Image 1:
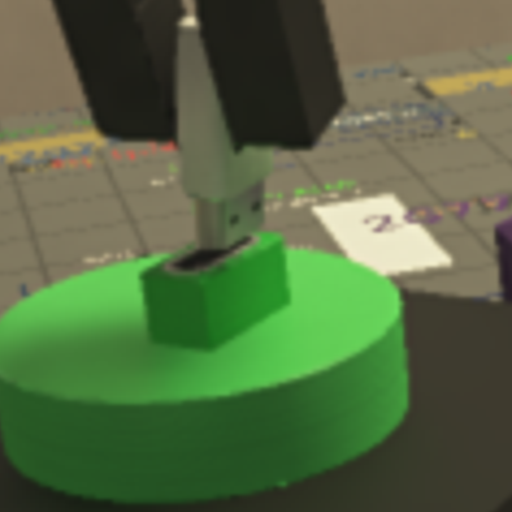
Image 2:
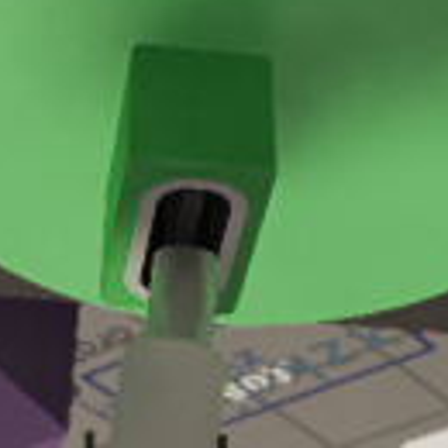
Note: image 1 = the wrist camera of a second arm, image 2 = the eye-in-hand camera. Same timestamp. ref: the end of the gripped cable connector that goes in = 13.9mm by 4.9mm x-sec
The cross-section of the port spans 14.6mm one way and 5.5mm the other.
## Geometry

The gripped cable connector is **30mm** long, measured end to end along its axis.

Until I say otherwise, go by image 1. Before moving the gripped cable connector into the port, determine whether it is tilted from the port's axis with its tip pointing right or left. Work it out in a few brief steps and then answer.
Tip at (230, 235)
10 mm back along its center line: (227, 164)
If it were straight, that would be at (220, 163)
The difference has a component of 6.9 px right
At about 7.34 px/mm, that's 6.9 / 7.34 = 0.9 mm
Its rear end leans asin(0.9 / 10) = 5° that way, so its tip points left
=> Left
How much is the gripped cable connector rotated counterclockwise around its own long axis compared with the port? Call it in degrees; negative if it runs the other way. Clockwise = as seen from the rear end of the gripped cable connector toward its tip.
7
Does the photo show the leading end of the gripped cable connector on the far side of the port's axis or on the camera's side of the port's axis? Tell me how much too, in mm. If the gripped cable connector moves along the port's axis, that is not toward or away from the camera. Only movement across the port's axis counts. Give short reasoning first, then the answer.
Image 1: tip at (230, 235), port at (211, 252)
Image 2: tip at (185, 292), port at (184, 244)
Let g be the gap along the axis, d the offset away from image 1's camera, and s the offset to the right in image 1
s ≈ 2.9 mm
In image 1 it looks 2.0 mm out along the axis: 0.95 g + 0.31 d = 2.0
In image 2 it looks 0.1 mm across the axis (right is positive): 0.52 d - 0.86 s = 0.1
Solving: g = 0.5 mm, d = 5.0 mm
=> Far side, 5.0 mm
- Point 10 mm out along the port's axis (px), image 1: (201, 180)
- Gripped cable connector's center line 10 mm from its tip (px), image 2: (169, 426)
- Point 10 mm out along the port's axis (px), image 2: (182, 378)
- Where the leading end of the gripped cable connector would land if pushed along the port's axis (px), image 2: (185, 286)
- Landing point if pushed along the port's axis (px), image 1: (231, 238)
